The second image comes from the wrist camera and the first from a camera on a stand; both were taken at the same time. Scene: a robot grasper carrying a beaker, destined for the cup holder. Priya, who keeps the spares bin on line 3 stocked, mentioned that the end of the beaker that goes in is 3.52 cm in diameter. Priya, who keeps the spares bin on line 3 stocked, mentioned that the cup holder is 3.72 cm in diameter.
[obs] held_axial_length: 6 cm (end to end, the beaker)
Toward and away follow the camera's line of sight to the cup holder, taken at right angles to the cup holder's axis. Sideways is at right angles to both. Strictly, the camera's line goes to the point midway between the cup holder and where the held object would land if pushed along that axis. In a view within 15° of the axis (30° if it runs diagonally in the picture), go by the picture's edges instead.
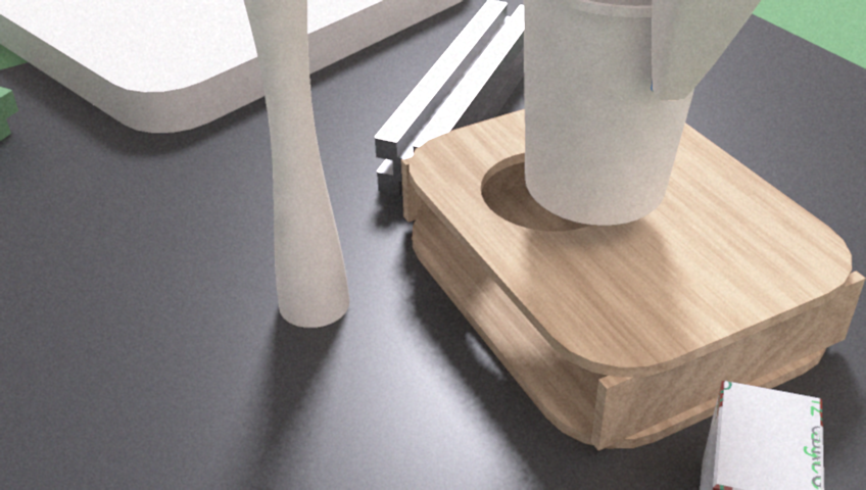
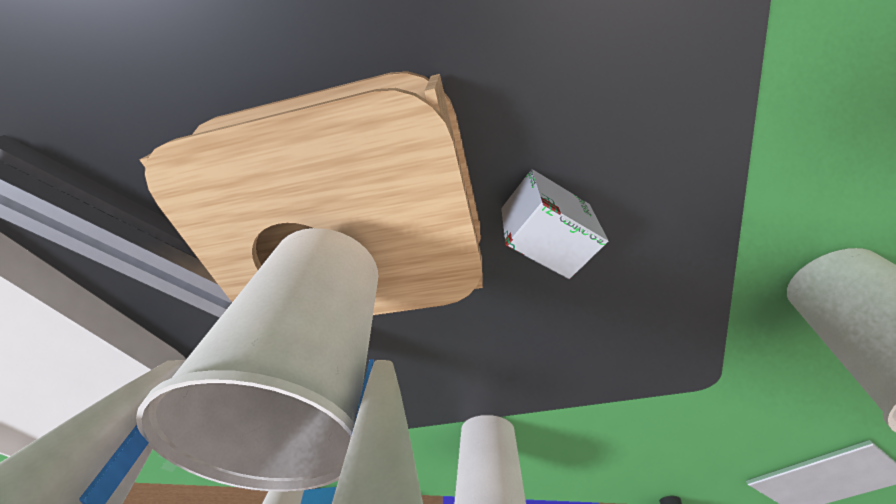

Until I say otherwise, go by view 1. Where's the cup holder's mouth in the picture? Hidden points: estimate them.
(549,188)

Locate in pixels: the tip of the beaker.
(595,179)

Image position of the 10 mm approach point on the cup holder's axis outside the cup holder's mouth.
(551,157)

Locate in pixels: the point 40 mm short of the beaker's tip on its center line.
(613,38)

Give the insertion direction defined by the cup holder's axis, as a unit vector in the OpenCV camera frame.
[0.02, 0.78, 0.62]

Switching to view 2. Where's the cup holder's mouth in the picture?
(302,264)

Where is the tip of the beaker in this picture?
(326,271)

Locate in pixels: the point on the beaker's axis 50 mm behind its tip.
(270,404)

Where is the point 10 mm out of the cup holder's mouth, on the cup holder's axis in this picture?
(291,281)

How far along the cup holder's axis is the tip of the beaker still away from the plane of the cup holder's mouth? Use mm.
11.4 mm

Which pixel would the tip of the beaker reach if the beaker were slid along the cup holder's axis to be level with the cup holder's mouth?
(336,252)

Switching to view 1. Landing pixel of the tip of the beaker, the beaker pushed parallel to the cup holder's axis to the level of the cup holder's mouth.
(591,216)

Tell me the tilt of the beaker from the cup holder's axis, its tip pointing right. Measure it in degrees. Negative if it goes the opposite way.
-1.1

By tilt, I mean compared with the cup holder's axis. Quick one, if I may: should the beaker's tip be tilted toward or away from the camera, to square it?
Toward

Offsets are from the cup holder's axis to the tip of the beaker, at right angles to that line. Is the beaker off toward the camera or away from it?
toward
